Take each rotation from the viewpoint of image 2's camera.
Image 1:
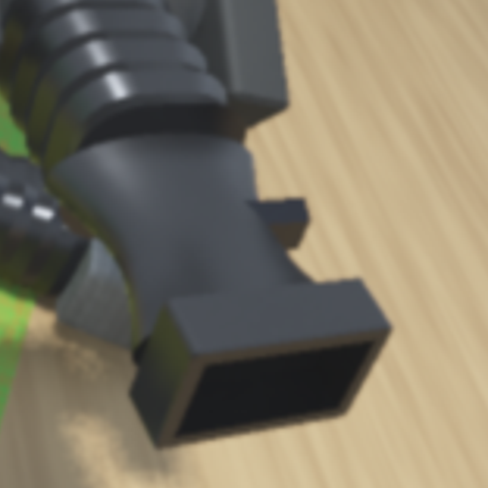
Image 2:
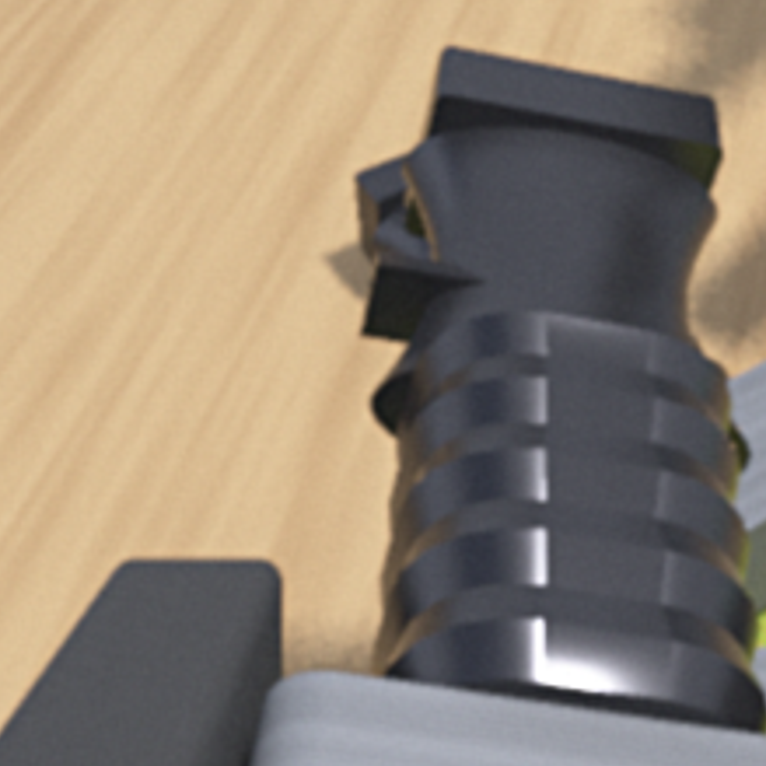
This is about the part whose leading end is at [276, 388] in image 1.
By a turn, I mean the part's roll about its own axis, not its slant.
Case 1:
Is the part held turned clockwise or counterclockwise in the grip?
Clockwise

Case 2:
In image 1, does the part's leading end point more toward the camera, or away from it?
Toward
